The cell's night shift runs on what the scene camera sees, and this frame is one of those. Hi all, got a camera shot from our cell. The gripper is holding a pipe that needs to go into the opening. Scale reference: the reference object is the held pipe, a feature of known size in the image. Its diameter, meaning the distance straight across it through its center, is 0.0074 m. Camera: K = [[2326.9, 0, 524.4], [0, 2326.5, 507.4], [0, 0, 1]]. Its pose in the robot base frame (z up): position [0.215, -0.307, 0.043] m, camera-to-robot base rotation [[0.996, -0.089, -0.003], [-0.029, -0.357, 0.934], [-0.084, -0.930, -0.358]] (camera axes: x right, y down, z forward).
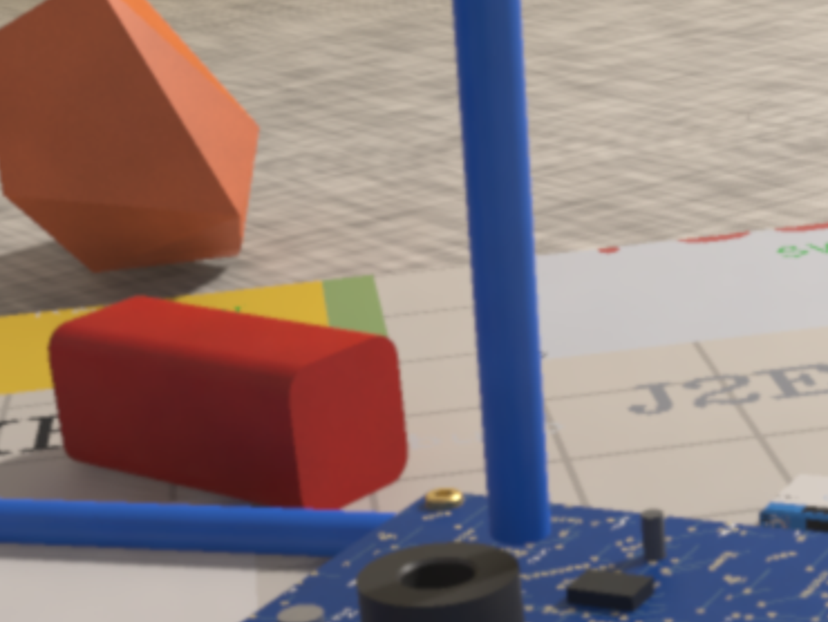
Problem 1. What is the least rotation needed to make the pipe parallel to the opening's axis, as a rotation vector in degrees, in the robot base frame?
[-6, -1, 0]
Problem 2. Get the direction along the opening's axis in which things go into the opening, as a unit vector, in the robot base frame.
[0.00, 0.00, -1.00]
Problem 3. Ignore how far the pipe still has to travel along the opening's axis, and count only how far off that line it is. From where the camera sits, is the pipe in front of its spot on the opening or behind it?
behind
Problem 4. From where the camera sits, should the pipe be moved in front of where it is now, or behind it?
in front
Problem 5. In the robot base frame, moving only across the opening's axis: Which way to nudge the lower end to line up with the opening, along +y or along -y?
-y
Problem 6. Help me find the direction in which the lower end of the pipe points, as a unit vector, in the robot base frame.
[-0.02, 0.11, -0.99]
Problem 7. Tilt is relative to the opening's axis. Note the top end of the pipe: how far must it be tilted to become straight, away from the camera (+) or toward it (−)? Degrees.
6°
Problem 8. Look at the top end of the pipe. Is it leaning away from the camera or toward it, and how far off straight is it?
Toward the camera, 6 degrees
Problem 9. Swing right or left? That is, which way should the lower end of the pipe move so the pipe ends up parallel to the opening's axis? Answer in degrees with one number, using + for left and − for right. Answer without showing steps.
-1
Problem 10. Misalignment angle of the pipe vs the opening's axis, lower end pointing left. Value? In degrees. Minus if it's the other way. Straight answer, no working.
+1
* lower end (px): [520, 531]
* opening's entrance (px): [437, 573]
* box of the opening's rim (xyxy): [400, 558, 475, 588]
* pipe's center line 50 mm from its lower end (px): [494, 129]
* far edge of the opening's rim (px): [436, 558]
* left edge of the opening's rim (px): [399, 576]
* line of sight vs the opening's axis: 68°
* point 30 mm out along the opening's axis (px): [412, 330]
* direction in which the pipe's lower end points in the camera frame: [0.06, 0.89, 0.46]
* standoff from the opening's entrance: 0.29 cm
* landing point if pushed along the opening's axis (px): [522, 553]
